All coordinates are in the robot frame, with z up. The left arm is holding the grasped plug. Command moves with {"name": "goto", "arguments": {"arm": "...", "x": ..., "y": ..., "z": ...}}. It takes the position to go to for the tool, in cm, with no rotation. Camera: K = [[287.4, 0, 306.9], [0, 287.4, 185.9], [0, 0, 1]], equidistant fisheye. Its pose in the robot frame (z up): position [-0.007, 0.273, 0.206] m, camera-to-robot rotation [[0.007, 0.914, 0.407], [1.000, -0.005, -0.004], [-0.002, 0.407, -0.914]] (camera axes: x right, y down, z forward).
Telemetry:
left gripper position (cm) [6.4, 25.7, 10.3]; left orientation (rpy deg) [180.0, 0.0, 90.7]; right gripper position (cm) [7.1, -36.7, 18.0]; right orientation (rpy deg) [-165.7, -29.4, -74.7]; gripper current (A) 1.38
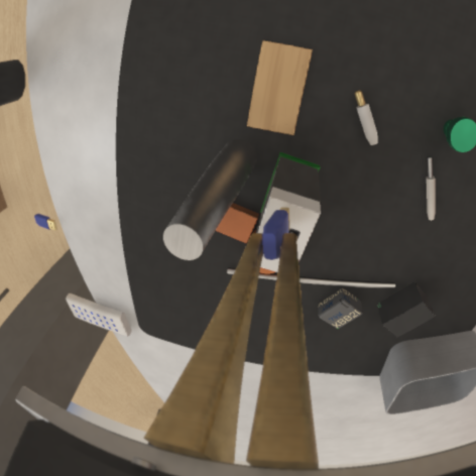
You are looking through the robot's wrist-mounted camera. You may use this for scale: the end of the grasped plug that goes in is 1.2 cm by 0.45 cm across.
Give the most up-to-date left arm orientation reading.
[180.0, 0.0, 90.7]
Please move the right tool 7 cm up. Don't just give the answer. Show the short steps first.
Now at [7.1, -36.7, 18.0]
Move by [0.0, 0.0, 7.0]
x: 7.1 + 0.0 = 7.1
y: -36.7 + 0.0 = -36.7
z: 18.0 + 7.0 = 25.0
So: {"name": "goto", "arguments": {"arm": "right", "x": 7.1, "y": -36.7, "z": 25.0}}
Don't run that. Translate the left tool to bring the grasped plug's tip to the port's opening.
{"name": "goto", "arguments": {"arm": "left", "x": 8.0, "y": 25.9, "z": 10.1}}
